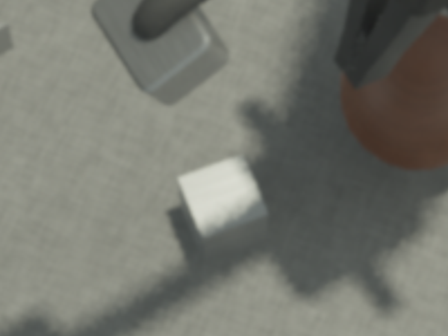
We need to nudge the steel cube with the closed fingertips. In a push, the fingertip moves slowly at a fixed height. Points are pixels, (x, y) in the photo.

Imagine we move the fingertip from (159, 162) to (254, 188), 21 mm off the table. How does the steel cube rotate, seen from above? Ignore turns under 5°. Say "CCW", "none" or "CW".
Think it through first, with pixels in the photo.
In the photo, it goes mostly right.
The center of mass is at (223, 209).
The push's line passes above the center of mass.
Pushing right, above the center of mass, turns it clockwise.
Answer: CW
